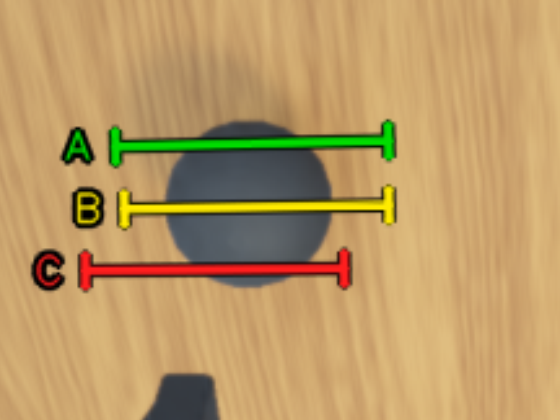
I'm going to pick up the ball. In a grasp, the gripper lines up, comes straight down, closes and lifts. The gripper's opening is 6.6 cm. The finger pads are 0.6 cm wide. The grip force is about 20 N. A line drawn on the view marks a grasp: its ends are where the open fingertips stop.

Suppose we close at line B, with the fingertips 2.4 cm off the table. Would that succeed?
Yes.
